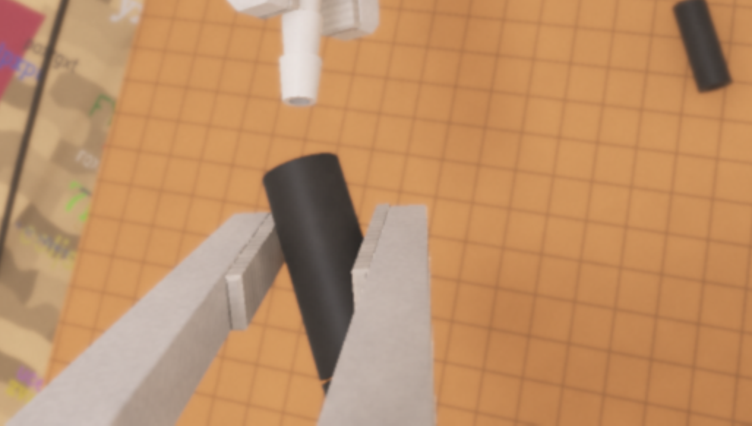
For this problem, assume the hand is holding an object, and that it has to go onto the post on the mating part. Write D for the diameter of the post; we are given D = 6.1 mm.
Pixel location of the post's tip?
(299, 101)
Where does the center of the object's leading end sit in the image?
(300, 166)
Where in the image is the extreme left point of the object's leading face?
(261, 178)
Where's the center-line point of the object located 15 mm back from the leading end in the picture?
(330, 267)
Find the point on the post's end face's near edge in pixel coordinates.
(299, 96)
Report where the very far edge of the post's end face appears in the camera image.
(299, 106)
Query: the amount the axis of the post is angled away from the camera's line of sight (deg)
71 degrees
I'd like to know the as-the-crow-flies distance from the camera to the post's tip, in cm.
12.6 cm
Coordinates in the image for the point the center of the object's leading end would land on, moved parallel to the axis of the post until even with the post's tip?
(302, 106)
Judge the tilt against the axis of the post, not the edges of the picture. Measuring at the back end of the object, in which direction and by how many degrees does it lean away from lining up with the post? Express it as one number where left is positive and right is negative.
-18°
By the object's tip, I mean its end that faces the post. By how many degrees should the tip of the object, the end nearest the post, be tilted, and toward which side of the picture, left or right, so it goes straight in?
18° to the right
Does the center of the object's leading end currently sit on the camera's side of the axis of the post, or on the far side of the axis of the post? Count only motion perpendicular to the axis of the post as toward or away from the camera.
Far side
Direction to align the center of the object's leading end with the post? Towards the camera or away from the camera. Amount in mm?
Towards, 2.4 mm
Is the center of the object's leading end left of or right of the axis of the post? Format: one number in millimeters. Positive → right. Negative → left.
0.4
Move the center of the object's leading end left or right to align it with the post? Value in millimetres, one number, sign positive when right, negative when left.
-0.4
